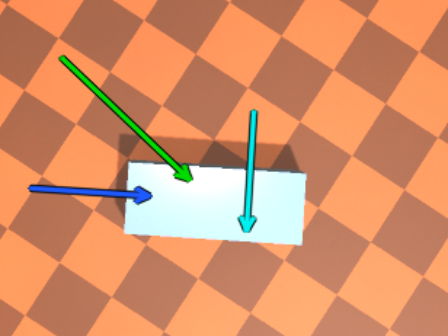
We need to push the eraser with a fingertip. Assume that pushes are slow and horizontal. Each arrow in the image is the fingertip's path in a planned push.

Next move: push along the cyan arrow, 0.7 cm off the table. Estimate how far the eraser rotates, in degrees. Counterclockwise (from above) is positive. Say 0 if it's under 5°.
-42
